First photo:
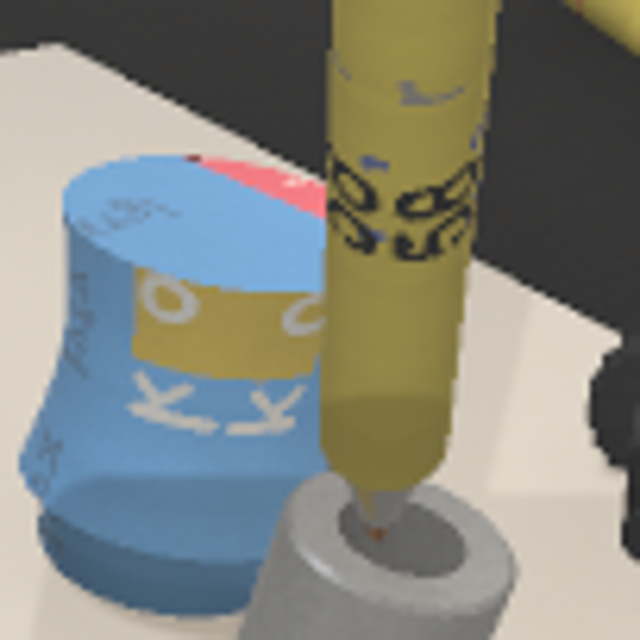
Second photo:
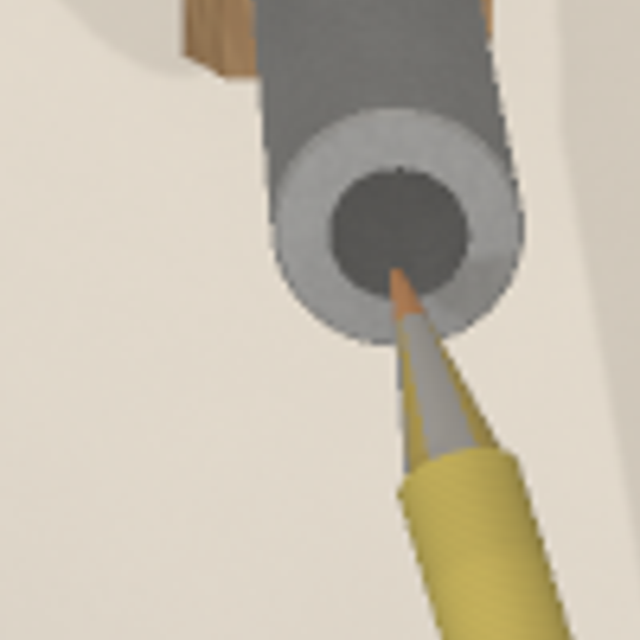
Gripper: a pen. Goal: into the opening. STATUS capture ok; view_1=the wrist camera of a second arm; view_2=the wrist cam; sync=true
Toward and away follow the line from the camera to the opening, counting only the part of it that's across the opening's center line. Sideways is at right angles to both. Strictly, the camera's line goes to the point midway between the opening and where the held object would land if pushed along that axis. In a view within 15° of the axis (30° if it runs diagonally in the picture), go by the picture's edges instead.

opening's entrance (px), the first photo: (402, 536)
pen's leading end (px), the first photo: (376, 536)
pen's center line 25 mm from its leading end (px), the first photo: (391, 335)
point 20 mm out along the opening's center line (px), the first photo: (507, 265)
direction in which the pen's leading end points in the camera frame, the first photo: [0.14, 0.44, 0.89]
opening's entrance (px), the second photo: (399, 235)
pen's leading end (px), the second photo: (396, 272)
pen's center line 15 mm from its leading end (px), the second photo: (466, 504)
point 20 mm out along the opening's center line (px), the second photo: (425, 424)
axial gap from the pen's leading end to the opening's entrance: 0.3 mm
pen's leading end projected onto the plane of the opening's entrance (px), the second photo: (395, 269)
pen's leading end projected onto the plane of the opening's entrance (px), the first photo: (375, 541)
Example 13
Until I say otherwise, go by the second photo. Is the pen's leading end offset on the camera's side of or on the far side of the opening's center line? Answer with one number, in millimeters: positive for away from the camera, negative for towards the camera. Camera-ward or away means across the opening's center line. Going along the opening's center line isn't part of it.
2.1
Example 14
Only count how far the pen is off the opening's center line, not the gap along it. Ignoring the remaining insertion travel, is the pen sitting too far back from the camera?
Yes.
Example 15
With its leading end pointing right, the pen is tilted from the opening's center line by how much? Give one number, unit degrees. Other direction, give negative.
-8
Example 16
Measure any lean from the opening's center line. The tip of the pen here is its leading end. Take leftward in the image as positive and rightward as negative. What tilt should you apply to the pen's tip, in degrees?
-8°
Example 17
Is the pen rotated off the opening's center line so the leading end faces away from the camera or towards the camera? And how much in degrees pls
32° towards
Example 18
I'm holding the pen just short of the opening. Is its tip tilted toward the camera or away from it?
Toward the camera.
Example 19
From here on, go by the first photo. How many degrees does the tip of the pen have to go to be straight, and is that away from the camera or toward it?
32°, toward the camera
